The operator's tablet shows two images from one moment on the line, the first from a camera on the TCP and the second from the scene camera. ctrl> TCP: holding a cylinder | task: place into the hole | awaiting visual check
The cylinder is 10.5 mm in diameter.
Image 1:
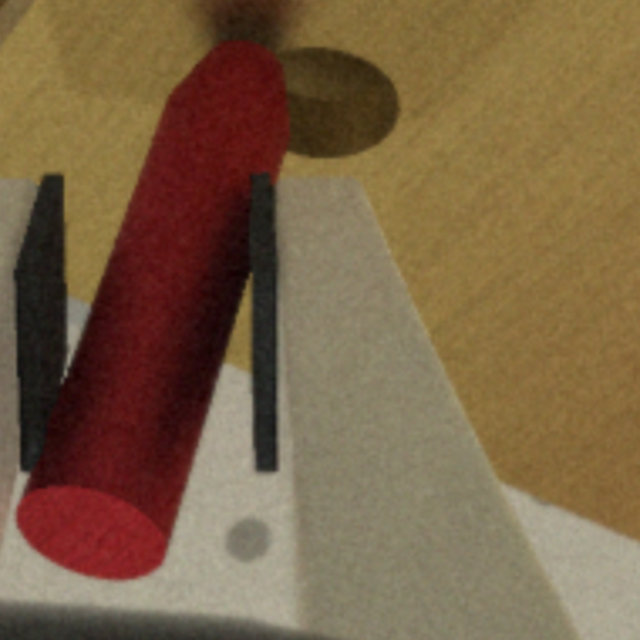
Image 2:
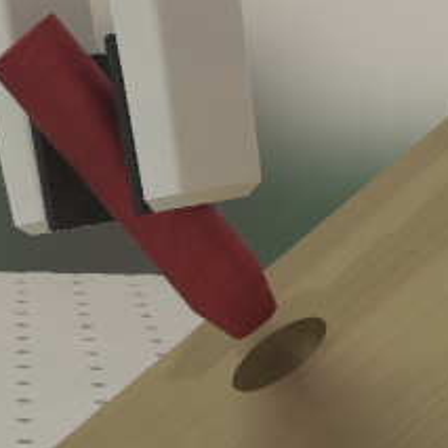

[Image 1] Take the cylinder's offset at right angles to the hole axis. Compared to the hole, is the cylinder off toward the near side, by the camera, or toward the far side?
Toward the near side, 5 mm.

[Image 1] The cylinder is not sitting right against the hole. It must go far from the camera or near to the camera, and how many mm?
Far from the camera, by 5 mm.

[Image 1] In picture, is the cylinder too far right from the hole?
No

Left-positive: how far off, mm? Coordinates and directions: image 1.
7 mm

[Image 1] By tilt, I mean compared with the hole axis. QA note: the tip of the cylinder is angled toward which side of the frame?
Right

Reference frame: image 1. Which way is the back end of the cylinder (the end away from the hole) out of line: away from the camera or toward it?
Toward it
